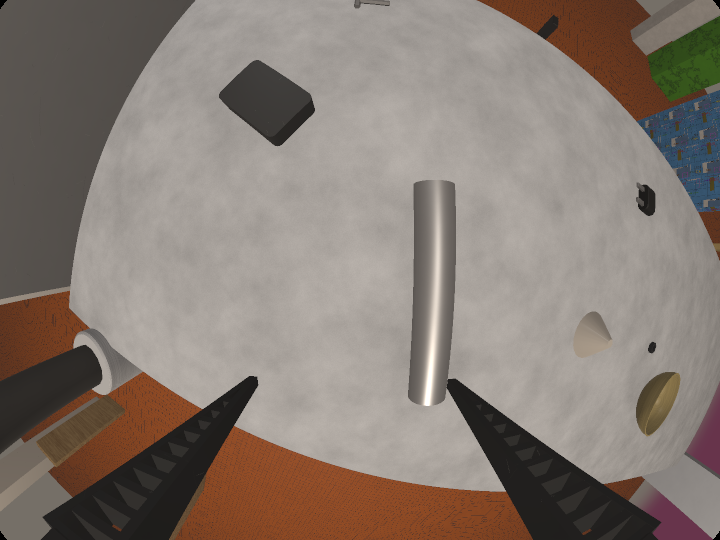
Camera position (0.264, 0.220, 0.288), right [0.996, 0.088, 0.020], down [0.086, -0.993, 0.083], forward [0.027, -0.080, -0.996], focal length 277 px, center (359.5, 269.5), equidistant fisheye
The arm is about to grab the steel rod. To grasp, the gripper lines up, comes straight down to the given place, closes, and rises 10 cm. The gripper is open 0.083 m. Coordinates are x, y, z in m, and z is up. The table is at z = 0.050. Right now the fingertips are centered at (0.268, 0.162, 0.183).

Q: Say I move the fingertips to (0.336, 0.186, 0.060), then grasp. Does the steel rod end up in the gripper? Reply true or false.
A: true
